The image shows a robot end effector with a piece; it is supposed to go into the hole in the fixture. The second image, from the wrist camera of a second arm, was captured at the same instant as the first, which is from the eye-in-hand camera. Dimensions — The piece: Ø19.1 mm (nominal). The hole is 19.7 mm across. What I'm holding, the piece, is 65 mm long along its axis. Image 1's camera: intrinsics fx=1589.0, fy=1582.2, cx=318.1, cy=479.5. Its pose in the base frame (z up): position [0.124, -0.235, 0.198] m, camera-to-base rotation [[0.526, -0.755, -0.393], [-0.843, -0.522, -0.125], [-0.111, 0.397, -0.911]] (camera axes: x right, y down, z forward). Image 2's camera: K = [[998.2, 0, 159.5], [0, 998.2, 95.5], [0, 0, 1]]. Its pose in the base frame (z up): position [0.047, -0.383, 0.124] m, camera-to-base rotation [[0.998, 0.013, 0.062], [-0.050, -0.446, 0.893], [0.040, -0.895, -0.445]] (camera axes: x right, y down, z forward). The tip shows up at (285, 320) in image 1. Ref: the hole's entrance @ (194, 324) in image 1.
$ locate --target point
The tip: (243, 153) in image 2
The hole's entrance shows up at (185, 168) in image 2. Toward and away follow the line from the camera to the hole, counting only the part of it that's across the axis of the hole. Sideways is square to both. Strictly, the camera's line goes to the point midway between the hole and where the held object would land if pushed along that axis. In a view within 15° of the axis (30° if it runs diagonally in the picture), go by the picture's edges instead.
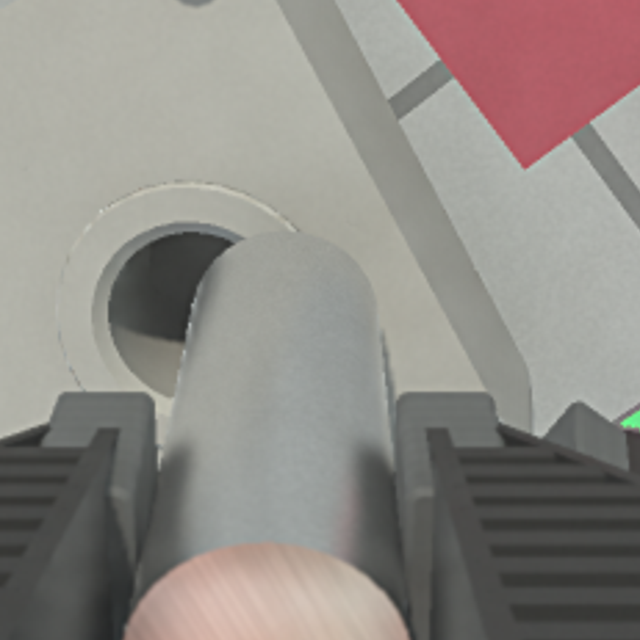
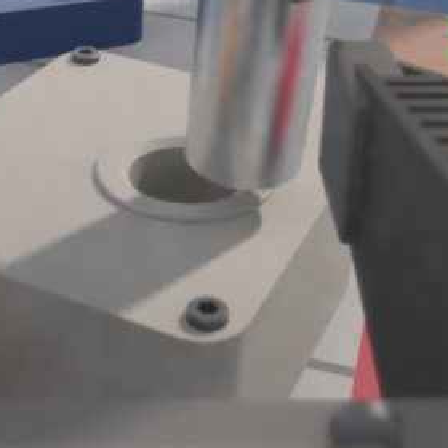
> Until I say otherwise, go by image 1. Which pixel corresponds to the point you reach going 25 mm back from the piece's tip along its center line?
(280, 420)
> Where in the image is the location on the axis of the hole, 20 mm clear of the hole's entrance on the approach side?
(156, 387)
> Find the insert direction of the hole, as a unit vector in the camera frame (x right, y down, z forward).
[0.11, -0.40, 0.91]
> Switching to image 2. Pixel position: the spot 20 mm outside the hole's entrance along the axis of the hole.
(191, 61)
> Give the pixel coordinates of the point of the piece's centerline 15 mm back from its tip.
(253, 75)
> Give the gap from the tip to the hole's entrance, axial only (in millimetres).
7.3
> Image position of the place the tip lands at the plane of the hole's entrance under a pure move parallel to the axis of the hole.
(239, 191)
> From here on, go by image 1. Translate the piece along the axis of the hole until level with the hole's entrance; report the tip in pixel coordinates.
(294, 299)
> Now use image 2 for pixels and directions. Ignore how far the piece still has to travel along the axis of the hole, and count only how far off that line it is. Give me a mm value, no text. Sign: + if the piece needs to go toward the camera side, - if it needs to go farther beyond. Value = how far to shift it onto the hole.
-6.4
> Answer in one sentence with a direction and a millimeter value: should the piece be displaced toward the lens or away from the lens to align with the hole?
It should be displaced 6.4 mm away from the lens.
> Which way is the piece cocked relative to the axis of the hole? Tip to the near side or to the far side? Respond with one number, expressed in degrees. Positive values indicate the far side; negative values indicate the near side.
7
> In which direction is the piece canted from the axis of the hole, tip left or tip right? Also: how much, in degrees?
2° left
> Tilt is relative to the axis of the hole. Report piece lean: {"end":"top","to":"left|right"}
{"end":"top","to":"right"}
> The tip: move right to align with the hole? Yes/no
No
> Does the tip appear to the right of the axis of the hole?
Yes
